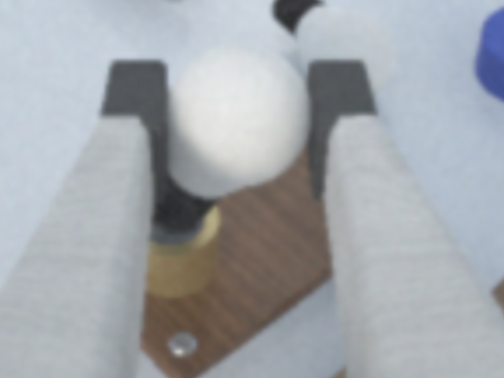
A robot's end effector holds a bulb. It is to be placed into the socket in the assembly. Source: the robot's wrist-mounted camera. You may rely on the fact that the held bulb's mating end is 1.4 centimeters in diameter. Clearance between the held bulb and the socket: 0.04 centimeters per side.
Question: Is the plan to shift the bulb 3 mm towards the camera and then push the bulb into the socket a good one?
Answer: Not yet. That move goes the wrong way. Tilt the bulb's back end 27 degrees left and 5 degrees away from the camera, pivoting on its leading end. Move the bulb 3 mm away from the camera. Then push it straight in.

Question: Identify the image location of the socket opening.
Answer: (170, 218)

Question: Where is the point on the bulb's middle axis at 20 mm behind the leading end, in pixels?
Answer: (214, 148)

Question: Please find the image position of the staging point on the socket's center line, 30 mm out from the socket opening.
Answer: (163, 114)

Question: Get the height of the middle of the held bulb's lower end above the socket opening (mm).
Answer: 8

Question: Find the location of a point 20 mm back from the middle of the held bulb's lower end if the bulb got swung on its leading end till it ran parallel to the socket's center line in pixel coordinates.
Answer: (164, 137)

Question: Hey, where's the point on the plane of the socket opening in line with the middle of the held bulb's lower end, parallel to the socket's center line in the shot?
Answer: (170, 231)
